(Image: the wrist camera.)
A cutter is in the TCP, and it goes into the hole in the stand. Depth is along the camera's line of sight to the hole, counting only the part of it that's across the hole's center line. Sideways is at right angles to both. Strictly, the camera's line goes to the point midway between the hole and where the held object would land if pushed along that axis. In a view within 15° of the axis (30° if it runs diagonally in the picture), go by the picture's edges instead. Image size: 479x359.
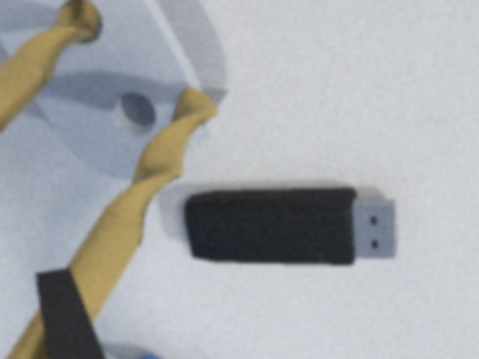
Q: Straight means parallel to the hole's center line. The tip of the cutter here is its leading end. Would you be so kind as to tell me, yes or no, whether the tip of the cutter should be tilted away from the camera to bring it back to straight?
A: Yes

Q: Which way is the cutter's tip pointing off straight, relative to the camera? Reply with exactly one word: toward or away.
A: toward

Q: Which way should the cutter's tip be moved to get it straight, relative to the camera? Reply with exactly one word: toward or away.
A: away

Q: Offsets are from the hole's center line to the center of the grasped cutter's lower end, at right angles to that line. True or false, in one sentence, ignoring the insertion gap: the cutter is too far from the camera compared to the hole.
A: False, it is not too far from the camera.

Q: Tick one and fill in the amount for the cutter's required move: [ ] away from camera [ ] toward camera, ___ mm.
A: Away from camera, 13.0 mm

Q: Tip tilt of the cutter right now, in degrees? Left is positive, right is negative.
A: +2°

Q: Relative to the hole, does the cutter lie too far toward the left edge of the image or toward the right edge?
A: It lies too far toward the right edge.

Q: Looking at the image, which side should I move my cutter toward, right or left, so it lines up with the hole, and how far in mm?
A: Left, 9.4 mm
